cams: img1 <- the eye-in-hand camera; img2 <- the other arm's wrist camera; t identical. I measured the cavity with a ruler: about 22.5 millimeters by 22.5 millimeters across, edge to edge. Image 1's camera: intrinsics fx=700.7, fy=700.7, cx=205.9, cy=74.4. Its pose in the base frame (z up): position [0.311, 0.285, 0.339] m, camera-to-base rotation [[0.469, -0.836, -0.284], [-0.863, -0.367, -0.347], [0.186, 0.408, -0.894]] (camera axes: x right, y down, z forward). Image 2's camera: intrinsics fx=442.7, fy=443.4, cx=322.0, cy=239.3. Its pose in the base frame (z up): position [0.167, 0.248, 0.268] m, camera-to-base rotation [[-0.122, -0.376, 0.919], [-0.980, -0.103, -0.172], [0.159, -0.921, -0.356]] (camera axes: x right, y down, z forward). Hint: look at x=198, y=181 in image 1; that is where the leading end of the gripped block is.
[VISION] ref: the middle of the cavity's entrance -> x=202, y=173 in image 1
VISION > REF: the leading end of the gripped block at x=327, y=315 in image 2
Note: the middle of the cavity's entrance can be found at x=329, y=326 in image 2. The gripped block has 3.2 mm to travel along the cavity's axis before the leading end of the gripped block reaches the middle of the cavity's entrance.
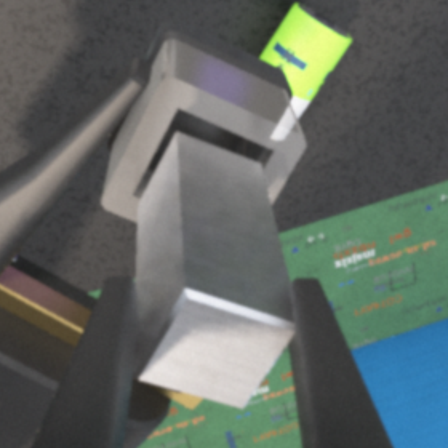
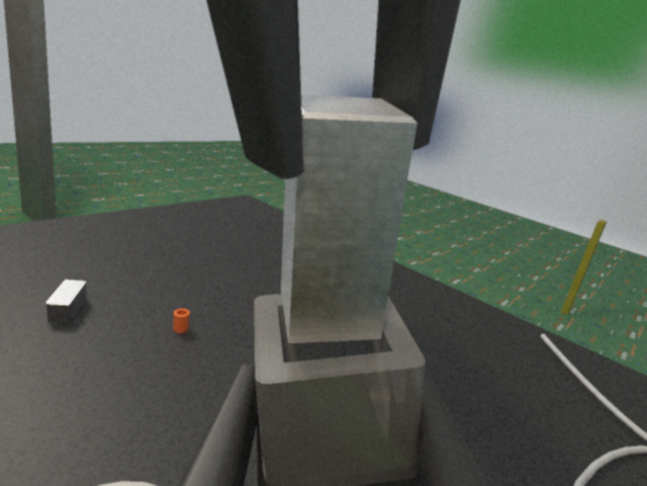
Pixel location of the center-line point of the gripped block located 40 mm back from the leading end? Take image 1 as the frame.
x=213, y=328
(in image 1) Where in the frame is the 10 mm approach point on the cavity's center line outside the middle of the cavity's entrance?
x=204, y=197
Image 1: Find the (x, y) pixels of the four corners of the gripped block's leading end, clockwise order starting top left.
x=178, y=133, x=255, y=163, x=217, y=226, x=143, y=200
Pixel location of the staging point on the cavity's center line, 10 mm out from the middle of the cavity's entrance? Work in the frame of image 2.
x=329, y=287
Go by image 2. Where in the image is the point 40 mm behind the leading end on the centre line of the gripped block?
x=344, y=135
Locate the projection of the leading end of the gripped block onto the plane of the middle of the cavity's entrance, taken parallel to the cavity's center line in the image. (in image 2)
x=327, y=328
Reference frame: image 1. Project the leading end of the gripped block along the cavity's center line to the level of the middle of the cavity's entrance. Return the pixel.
x=198, y=174
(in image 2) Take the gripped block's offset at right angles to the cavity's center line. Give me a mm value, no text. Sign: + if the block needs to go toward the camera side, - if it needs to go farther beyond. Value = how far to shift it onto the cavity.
-0.7
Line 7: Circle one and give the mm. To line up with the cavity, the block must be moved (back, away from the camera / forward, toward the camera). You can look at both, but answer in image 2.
Back, away from the camera, 0.7 mm
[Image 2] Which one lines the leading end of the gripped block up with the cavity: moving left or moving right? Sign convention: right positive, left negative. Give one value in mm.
0.6
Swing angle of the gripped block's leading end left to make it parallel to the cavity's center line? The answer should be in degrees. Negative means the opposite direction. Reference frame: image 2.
-5.1
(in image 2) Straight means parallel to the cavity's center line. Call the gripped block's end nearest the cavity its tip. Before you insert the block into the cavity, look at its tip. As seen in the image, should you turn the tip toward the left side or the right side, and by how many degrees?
The right side, 5.1 degrees
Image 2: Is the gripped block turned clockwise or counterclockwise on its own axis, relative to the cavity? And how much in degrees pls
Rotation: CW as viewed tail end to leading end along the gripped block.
Counterclockwise, 0.9°
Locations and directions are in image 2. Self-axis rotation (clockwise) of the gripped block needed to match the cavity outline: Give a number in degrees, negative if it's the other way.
0.9
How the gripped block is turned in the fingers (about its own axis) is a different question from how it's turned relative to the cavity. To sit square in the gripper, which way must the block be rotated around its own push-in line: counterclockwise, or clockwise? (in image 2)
It must be rotated counterclockwise, by 25.9 degrees.
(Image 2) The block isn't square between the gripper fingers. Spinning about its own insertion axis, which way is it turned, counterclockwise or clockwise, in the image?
clockwise
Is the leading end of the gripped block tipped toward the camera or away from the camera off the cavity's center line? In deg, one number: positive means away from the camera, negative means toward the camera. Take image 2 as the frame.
3.9
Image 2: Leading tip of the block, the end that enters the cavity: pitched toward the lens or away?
Away
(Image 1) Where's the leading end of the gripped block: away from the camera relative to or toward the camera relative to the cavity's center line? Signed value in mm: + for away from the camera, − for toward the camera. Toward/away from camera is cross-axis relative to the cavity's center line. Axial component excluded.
0.2
